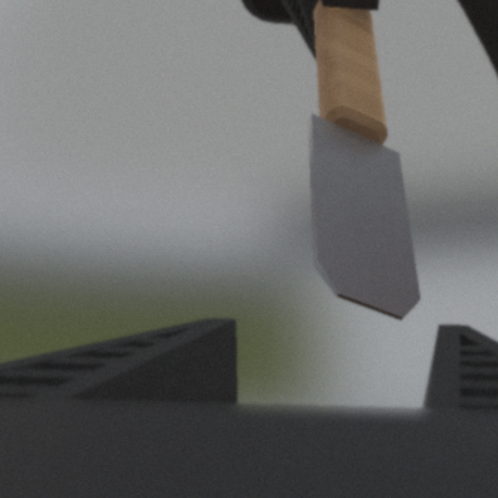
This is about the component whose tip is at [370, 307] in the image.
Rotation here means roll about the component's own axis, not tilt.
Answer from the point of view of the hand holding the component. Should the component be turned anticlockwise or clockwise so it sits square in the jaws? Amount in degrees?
22° clockwise
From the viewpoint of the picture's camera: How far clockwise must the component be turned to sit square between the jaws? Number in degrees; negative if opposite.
-22
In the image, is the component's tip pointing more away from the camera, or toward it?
Toward
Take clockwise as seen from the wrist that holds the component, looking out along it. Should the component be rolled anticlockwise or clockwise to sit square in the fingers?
Clockwise
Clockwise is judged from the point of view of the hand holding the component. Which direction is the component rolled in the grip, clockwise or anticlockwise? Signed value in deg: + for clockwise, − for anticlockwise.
-22
